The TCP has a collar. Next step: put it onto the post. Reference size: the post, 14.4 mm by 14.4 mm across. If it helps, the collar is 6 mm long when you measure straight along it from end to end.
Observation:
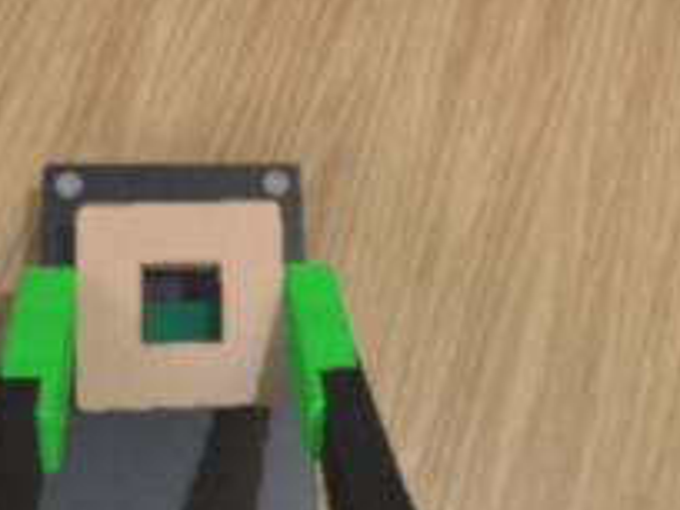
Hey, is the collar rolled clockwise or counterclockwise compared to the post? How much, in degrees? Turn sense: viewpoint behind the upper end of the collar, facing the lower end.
0°

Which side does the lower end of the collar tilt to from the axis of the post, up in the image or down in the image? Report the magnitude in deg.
3° up

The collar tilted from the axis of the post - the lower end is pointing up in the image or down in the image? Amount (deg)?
3° up

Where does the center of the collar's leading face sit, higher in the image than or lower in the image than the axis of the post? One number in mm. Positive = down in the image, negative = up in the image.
-4.8

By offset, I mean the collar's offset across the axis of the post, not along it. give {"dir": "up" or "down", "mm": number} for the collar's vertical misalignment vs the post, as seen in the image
{"dir": "up", "mm": 4.8}

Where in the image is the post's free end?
(180, 337)

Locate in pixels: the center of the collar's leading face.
(182, 307)

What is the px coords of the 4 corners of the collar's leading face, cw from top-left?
(82, 213), (278, 209), (285, 404), (80, 412)

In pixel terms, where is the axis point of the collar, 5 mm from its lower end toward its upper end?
(181, 303)

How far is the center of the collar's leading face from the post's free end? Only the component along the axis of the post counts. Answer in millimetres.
Hard to tell when looking along the axis: roughly 0 to 18 mm. A side view would help.

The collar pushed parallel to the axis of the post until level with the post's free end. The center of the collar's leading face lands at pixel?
(182, 314)

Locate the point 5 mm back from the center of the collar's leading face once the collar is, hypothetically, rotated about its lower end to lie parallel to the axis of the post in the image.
(182, 301)
